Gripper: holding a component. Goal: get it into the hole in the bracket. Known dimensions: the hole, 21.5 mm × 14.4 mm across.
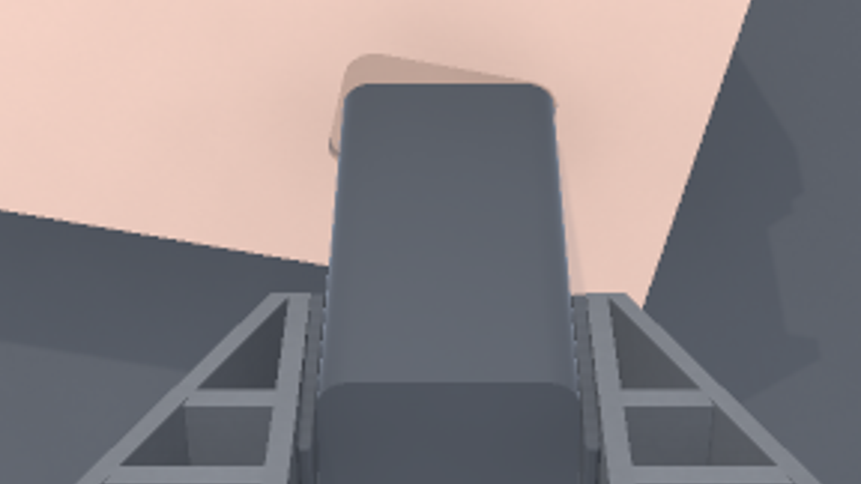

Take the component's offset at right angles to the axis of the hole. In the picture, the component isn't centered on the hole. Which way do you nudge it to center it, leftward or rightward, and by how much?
Leftward, 0.6 mm

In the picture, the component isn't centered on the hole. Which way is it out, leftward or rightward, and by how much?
Rightward, 0.6 mm

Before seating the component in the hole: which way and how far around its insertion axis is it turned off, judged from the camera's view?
counterclockwise 12°

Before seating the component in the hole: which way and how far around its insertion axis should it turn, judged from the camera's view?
clockwise 12°

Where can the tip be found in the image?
[448, 140]

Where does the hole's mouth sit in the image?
[442, 126]

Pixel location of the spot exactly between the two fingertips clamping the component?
[448, 328]

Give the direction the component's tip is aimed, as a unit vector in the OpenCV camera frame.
[0.00, -0.49, 0.87]

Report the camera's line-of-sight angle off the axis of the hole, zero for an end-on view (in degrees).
35°

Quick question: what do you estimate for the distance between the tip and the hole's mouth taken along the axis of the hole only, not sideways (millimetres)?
1.5 mm

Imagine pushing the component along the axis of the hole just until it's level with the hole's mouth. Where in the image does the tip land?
[448, 131]
